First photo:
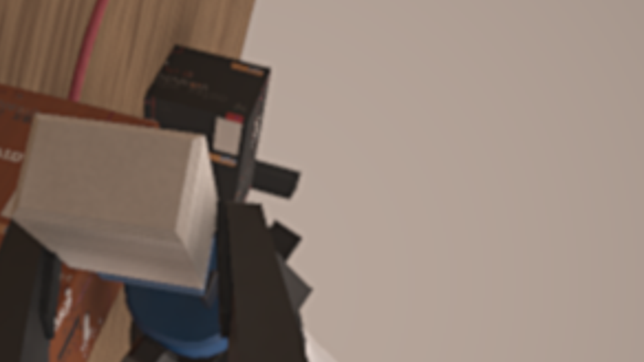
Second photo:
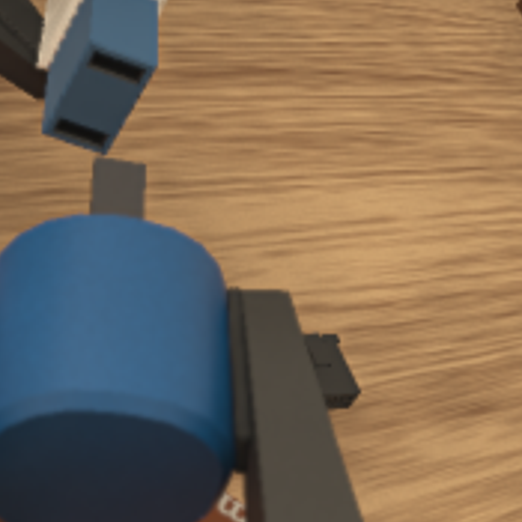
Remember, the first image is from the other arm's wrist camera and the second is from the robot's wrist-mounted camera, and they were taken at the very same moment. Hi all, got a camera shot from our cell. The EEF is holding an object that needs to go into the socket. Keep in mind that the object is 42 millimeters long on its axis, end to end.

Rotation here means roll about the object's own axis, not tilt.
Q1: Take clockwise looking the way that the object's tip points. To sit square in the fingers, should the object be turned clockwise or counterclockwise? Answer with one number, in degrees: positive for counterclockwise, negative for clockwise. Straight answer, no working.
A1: 12
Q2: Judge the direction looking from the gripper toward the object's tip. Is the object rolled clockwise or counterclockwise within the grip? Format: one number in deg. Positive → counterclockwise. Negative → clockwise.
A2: -12
